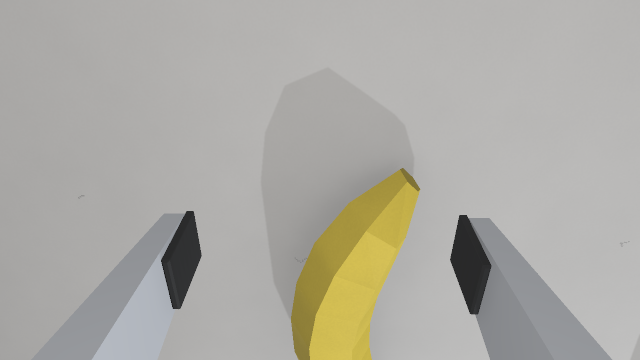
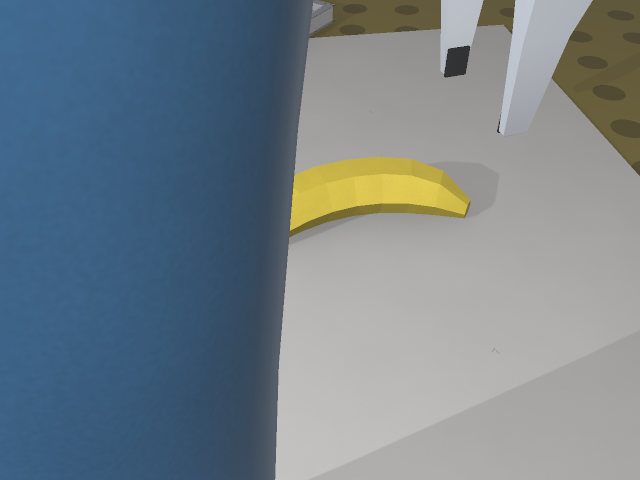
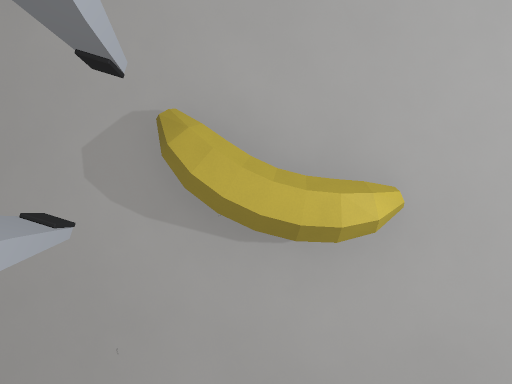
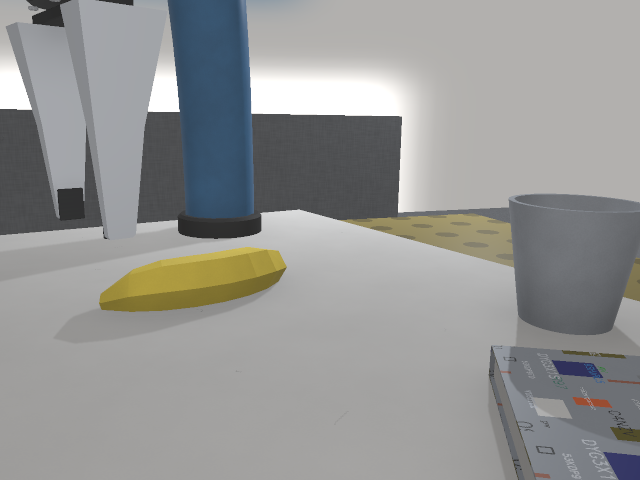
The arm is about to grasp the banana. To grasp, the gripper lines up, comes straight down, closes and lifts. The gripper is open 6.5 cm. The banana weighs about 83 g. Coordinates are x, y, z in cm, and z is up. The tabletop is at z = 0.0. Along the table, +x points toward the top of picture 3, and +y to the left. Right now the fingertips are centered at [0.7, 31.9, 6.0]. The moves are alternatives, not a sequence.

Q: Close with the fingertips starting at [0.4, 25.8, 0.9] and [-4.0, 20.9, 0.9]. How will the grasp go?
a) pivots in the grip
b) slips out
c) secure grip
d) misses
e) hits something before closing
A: e

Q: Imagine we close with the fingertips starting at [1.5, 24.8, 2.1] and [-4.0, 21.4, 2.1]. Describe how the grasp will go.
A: It slips out of the fingers as they lift.

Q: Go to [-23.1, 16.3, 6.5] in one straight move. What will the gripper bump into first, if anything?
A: The cup

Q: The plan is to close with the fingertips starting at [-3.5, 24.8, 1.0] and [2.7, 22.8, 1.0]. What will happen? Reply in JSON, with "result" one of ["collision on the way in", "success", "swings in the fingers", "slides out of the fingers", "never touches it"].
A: {"result": "success"}

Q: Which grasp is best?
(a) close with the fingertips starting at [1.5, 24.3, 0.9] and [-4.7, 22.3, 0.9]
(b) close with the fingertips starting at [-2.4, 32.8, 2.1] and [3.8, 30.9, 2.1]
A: (a)

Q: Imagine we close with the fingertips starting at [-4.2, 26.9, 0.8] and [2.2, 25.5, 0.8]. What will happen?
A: It's held firmly, and lifts cleanly.

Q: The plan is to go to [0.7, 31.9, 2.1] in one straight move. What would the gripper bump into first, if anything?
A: Nothing
